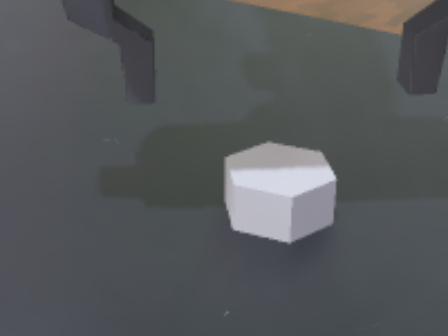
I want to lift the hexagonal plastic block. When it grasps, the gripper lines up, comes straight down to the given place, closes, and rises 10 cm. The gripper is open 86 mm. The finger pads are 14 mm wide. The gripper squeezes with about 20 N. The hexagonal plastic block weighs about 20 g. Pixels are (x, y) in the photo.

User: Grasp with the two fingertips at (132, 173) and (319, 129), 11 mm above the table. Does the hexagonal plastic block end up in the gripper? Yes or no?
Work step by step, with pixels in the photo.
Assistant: Way in: clear.
Between the pads: nothing. They close 6 mm to the side of it.
Answer: No
